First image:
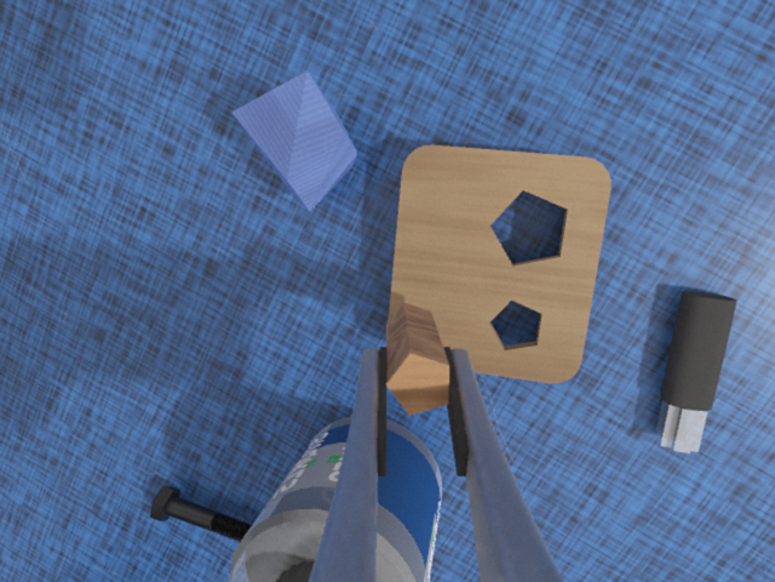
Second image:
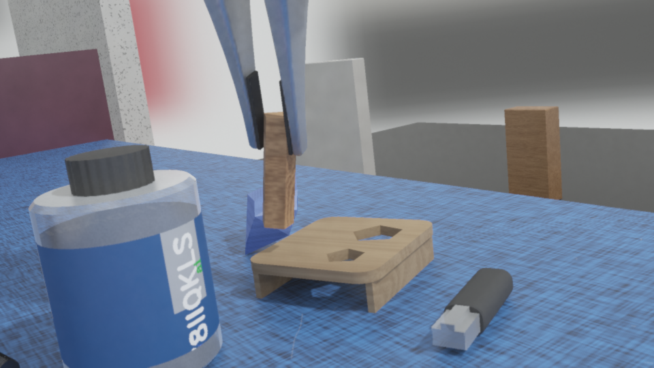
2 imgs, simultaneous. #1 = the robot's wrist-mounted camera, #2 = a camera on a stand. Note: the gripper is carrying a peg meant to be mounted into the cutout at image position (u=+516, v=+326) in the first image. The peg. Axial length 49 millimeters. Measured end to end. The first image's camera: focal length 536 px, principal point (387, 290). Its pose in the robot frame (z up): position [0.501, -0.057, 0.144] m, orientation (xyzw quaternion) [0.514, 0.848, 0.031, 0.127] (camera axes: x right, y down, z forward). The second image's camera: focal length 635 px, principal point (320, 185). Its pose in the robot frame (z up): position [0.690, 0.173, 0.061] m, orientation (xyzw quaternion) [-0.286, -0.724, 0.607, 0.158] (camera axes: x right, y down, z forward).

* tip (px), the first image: (411, 325)
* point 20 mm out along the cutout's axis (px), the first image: (520, 344)
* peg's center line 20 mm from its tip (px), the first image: (414, 344)
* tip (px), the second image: (277, 223)
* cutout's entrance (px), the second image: (344, 255)
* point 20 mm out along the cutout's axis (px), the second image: (339, 209)
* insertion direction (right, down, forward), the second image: [0.12, 0.97, 0.21]
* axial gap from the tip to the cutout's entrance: 12.7 mm
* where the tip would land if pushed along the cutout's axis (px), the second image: (280, 250)
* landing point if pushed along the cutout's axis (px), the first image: (416, 315)
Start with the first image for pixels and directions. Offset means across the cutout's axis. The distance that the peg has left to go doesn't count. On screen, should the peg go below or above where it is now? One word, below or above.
below
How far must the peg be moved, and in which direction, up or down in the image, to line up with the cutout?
2.3 mm down
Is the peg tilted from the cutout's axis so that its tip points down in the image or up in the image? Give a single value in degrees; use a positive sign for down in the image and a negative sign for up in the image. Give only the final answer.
-0.9
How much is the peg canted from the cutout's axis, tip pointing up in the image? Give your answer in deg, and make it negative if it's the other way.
0.9
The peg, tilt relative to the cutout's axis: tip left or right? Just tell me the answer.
left
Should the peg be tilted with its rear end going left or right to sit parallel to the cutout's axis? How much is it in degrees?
10.6 deg left
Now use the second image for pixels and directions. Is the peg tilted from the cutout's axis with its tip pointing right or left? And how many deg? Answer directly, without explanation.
8.8 deg left
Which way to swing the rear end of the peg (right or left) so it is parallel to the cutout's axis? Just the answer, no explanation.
left
